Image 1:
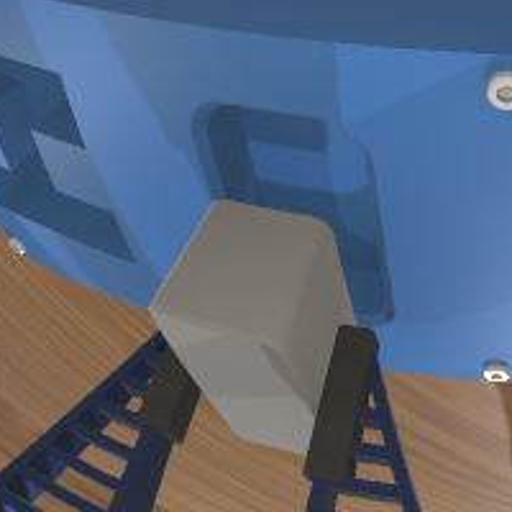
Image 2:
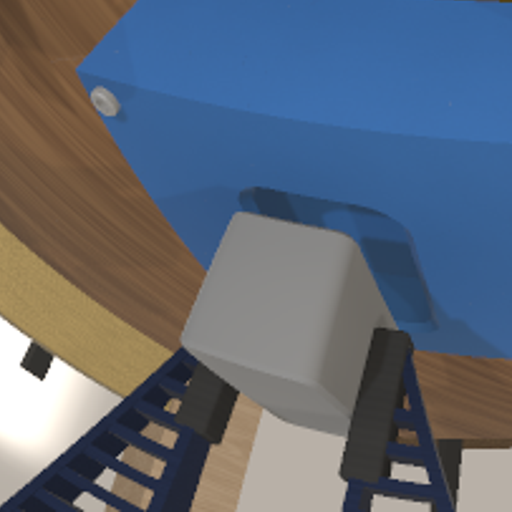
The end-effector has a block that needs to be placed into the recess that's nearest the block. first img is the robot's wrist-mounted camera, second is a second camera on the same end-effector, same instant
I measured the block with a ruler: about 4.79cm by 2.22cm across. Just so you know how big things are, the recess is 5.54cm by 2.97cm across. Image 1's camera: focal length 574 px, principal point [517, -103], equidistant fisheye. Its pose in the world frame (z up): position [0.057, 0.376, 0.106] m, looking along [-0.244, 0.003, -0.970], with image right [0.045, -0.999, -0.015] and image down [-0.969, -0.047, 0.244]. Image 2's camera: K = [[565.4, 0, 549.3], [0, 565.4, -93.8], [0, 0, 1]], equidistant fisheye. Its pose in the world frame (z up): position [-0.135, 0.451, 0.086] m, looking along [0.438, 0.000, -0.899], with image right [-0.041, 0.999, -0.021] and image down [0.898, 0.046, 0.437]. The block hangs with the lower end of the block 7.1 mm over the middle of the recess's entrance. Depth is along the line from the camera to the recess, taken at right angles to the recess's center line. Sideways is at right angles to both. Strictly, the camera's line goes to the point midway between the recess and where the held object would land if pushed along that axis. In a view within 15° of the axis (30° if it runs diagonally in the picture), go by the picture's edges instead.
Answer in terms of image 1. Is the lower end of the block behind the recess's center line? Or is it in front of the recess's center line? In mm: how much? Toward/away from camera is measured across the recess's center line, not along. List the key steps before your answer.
Image 1: leading end at [295, 291], recess at [297, 234]
Image 2: leading end at [327, 285], recess at [347, 275]
Let g be the gap along the axis, d the offset away from image 1's camera, and s the offset to the right in image 1
s ≈ 3.7 mm
In image 1 it looks 10.7 mm out along the axis: 0.8 g + 0.6 d - 0.01 s = 10.7
In image 2 it looks 3.1 mm out along the axis: 0.92 g - 0.39 d - 0.03 s = 3.1
Solving: g = 7.1 mm, d = 8.5 mm
Answer: behind, 8.5 mm
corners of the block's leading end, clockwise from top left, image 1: [215, 197], [327, 218], [365, 359], [274, 341]
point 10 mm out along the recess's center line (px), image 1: [280, 272]
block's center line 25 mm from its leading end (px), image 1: [254, 398]
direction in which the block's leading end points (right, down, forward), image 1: [0.01, -0.24, 0.97]
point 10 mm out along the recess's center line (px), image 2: [336, 317]
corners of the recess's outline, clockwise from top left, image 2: [237, 187], [395, 216], [434, 333], [316, 313]
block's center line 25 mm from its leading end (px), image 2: [294, 403]
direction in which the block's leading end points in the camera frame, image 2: [0.02, -0.44, 0.90]
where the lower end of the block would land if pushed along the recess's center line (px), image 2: [336, 254]
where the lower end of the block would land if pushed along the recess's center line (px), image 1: [306, 264]
